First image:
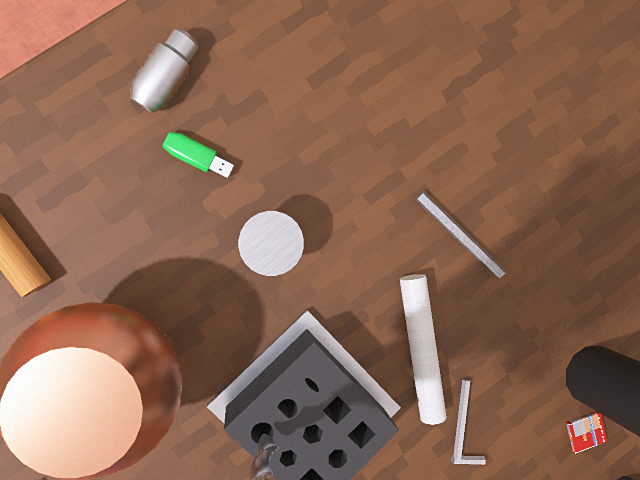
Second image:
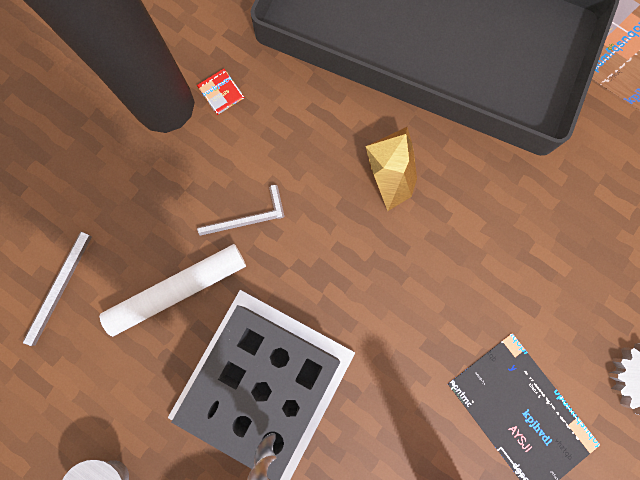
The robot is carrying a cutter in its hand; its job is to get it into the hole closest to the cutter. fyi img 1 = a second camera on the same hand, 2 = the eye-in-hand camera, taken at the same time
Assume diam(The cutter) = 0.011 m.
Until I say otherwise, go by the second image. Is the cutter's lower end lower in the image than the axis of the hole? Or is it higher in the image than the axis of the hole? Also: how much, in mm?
higher, 3.1 mm
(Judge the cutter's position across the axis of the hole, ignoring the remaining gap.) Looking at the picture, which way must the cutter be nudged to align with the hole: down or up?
Down
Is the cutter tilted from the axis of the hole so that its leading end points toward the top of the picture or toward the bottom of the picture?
up
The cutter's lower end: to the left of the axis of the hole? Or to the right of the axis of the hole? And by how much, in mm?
left, 0.9 mm
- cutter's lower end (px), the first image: [269, 442]
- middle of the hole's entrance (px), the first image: [262, 433]
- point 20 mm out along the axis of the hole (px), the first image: [263, 451]
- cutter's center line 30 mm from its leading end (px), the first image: [262, 468]
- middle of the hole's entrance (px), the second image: [272, 443]
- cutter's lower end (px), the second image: [269, 441]
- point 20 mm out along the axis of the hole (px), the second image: [269, 452]
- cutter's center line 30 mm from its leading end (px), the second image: [262, 468]
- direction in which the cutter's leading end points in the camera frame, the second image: [0.00, 0.00, 1.00]
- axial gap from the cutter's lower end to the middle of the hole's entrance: 10.3 mm
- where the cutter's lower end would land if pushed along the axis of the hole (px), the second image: [270, 437]
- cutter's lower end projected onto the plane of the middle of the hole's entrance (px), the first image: [268, 433]
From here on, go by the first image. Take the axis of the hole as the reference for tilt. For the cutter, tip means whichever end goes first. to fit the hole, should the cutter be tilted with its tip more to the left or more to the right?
left
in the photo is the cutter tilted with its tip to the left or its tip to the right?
right
